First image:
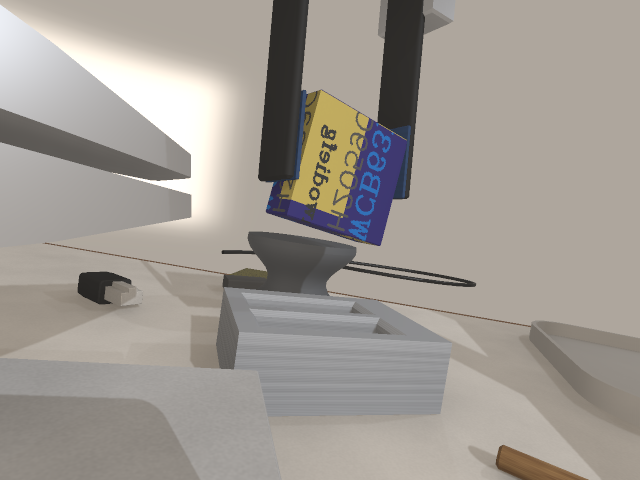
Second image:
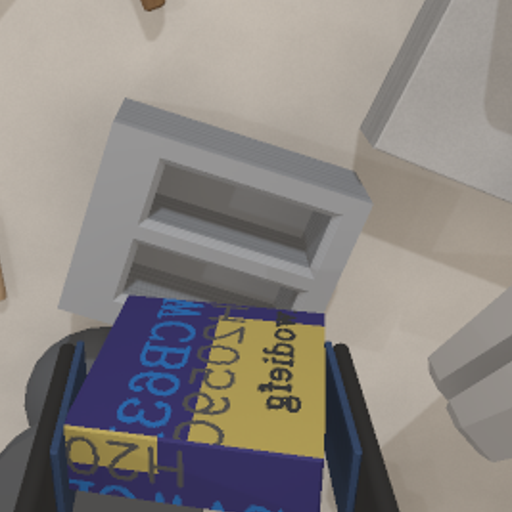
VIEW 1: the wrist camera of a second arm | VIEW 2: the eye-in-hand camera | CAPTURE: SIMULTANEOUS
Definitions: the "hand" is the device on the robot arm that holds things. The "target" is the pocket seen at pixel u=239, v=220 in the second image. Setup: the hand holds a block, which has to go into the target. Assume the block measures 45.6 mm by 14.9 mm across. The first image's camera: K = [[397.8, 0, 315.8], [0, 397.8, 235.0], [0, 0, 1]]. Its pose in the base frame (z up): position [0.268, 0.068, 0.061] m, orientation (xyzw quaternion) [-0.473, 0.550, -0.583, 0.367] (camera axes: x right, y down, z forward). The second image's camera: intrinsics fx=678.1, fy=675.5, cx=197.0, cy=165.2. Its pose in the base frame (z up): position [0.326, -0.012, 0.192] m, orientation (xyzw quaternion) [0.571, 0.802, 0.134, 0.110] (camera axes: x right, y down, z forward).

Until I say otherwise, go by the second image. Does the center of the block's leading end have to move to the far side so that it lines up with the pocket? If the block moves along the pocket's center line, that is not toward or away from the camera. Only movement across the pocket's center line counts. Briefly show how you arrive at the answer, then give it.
The second image: leading end at [224, 330], pocket at [239, 220]
The first image: leading end at [325, 230], pocket at [326, 321]
Let g be the gap along the axis, d the offset away from the second image's camera, and s the offset to the right in the second image
s ≈ -5.2 mm
In the second image it looks 25.3 mm out along the axis: 0.42 g + 0.91 d + 0.03 s = 25.3
In the first image it looks 33.3 mm out along the axis: 0.97 g + 0.19 d - 0.17 s = 33.3
Solving: g = 30.7 mm, d = 13.8 mm
Final answer: no
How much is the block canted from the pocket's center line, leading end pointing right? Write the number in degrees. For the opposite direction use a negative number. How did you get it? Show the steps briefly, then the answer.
Leading end at [224, 330]
30 mm back along its center line: [202, 419]
If it were straight, that would be at [226, 418]
The difference has a component of 23.9 px left
At about 5.17 px/mm, that's 23.9 / 5.17 = 4.6 mm
Its back end leans asin(4.6 / 30) = 9° that way, so its leading end points right
Final answer: 9
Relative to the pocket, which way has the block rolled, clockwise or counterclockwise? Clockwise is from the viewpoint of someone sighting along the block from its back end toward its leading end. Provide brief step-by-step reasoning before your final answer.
Across its leading end, its midline runs from [132, 320] to [321, 340]
Matched to the pocket, that would run from [135, 296] to [314, 364]
So it's rolled about 18° counterclockwise
Final answer: counterclockwise
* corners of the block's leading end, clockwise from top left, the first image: [266, 213], [287, 215], [378, 246], [355, 241]
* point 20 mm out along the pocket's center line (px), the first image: [335, 265]
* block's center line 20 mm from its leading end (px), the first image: [339, 179]
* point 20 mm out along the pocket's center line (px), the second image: [242, 255]
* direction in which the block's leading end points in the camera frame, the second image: [0.18, -0.35, 0.92]
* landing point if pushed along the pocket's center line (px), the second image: [222, 267]
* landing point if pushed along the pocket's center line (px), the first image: [313, 310]
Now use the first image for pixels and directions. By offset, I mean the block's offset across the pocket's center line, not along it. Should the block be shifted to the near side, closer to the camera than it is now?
Yes
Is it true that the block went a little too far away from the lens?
Yes
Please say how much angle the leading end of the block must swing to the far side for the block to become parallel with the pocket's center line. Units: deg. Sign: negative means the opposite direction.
6
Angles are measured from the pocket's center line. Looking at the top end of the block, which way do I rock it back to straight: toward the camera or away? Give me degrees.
Toward the camera, 6°
